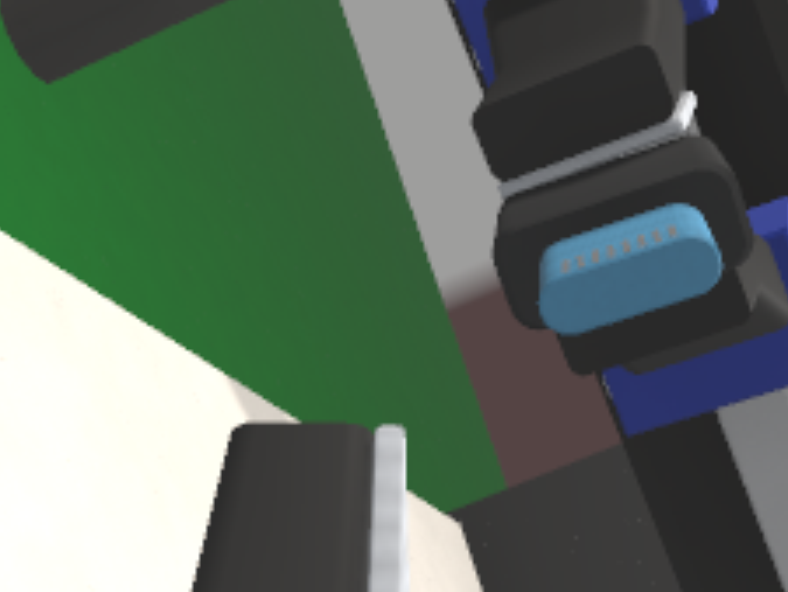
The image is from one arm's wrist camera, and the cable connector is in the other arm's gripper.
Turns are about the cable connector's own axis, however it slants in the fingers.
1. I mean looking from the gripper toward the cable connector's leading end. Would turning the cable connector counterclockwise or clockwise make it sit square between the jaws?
Clockwise
